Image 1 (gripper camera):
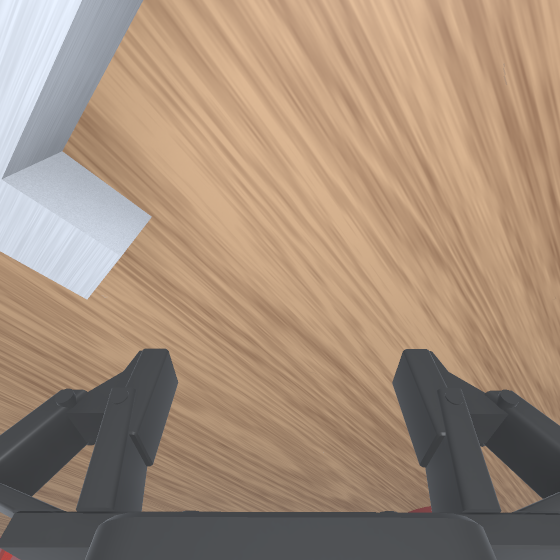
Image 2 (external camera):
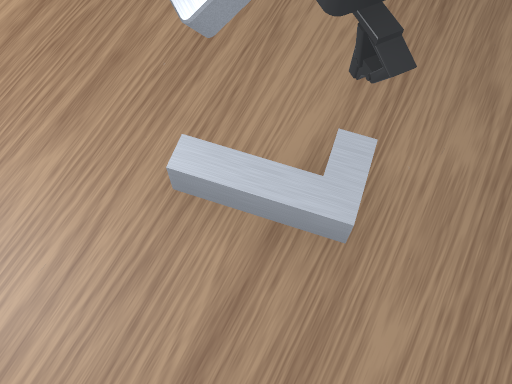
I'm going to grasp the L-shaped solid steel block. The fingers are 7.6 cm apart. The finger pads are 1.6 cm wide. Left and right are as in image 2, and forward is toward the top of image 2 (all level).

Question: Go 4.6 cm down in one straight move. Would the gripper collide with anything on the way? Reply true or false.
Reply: false
